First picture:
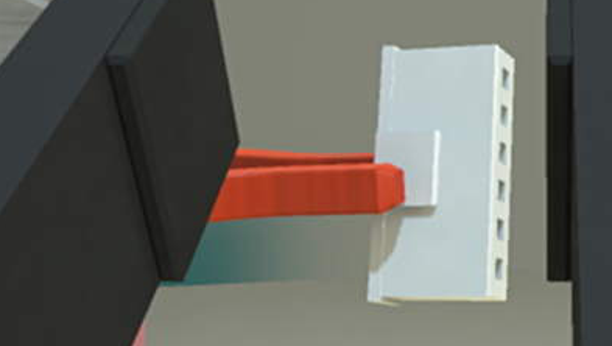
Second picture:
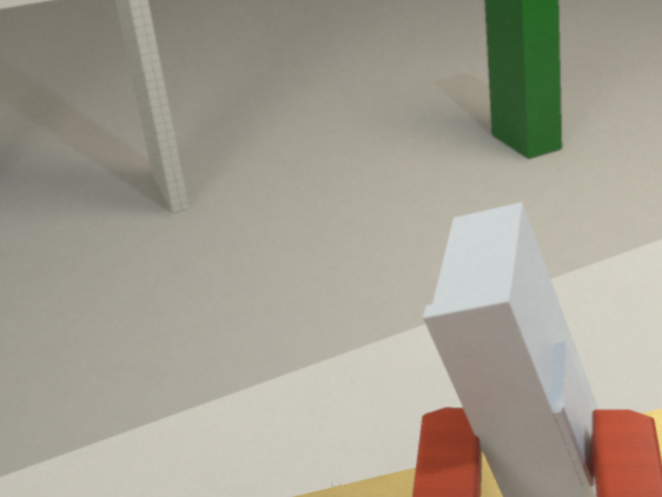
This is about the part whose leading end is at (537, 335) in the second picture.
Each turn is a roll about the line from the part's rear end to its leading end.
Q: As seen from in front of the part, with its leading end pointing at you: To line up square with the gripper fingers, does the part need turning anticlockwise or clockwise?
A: anticlockwise
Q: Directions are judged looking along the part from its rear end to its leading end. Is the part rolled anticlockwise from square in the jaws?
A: yes
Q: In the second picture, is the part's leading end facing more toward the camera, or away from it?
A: away
